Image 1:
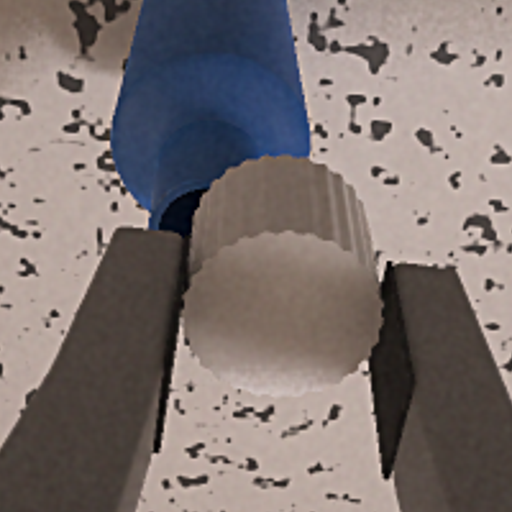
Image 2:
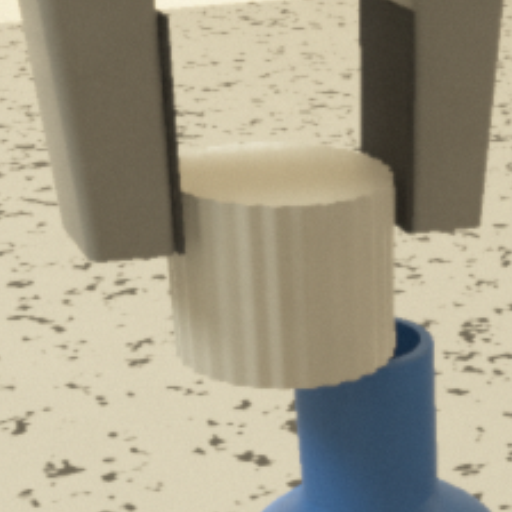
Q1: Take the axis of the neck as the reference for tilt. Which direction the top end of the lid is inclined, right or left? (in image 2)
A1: It is inclined to the right.
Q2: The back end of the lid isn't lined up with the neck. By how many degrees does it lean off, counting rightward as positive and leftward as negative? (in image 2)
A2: +2°
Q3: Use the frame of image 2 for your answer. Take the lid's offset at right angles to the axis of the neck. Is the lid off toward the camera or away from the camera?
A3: toward the camera
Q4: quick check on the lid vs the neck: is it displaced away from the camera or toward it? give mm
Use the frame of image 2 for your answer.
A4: toward the camera, 4.8 mm
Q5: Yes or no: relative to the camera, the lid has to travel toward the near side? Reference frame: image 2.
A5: No
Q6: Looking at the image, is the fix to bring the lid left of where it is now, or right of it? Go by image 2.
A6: The fix is to bring it right.
